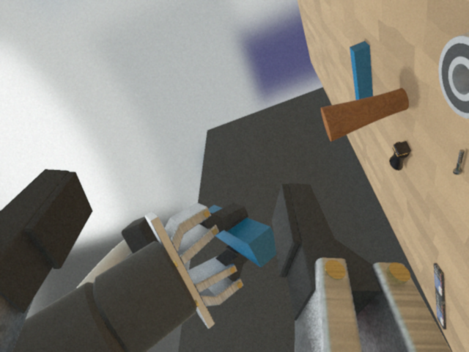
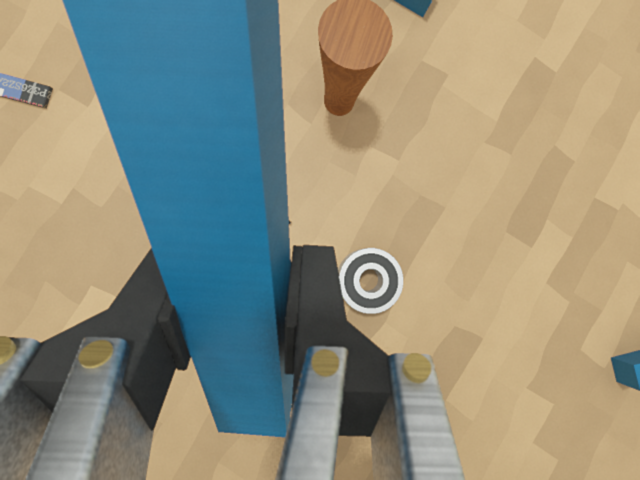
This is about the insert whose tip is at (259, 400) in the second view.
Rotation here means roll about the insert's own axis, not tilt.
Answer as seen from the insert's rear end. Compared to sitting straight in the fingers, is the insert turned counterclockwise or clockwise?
clockwise
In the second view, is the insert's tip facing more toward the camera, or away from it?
away
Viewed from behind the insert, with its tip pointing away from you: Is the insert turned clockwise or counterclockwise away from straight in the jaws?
clockwise
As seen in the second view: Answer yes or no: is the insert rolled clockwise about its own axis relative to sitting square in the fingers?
yes
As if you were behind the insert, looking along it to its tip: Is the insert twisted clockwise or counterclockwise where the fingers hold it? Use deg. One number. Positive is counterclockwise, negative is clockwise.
-4
